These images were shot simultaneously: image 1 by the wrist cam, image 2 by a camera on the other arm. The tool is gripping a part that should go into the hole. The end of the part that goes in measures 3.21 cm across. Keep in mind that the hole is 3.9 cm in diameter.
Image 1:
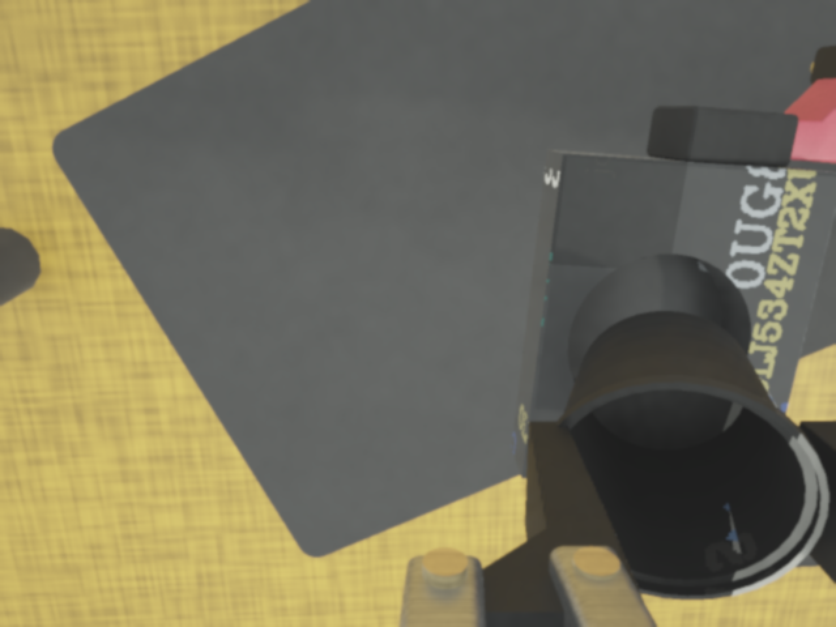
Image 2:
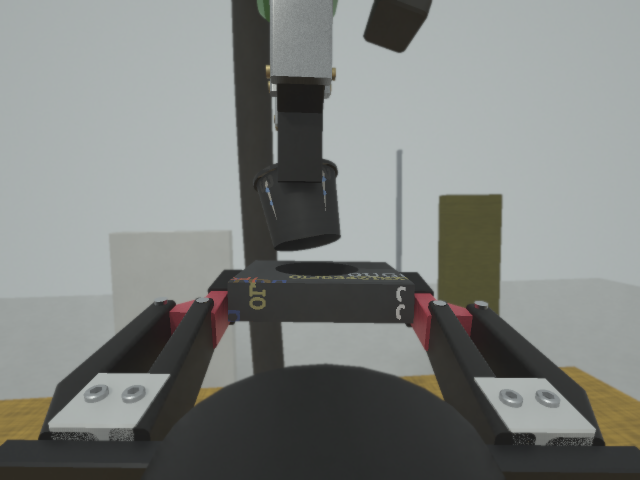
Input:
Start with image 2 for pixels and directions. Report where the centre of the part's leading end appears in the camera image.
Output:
(307, 243)

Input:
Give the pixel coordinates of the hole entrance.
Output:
(316, 268)

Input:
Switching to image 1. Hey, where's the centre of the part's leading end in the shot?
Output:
(662, 384)

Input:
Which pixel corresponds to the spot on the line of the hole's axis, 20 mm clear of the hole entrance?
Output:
(699, 379)

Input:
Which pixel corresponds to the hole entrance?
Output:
(659, 344)

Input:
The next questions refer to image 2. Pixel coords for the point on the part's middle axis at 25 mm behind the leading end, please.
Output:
(298, 193)

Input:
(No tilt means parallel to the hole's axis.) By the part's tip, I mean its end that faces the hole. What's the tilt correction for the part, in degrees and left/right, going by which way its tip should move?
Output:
11° left

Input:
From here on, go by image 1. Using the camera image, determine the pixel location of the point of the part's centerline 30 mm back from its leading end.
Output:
(670, 483)

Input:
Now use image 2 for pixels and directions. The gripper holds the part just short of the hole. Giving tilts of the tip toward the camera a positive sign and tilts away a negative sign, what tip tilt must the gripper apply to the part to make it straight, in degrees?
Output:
-16°

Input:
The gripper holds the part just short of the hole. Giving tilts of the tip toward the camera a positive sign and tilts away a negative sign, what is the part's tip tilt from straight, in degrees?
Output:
+16°

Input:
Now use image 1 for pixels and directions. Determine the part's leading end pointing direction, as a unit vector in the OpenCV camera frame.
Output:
[0.27, -0.44, 0.86]

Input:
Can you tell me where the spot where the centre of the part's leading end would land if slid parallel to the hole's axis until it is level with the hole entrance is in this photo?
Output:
(642, 363)

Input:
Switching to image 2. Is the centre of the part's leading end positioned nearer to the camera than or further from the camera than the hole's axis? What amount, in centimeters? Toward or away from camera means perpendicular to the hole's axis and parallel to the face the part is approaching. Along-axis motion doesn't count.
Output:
Further, 0.3 cm

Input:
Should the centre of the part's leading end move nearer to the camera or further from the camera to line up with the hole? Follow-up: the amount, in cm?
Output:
Nearer, 0.3 cm

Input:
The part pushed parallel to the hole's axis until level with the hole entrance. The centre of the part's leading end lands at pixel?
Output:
(307, 267)

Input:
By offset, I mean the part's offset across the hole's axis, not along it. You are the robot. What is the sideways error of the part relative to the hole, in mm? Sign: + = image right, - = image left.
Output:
-4 mm

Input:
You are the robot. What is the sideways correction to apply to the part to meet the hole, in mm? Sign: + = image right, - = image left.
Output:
+4 mm
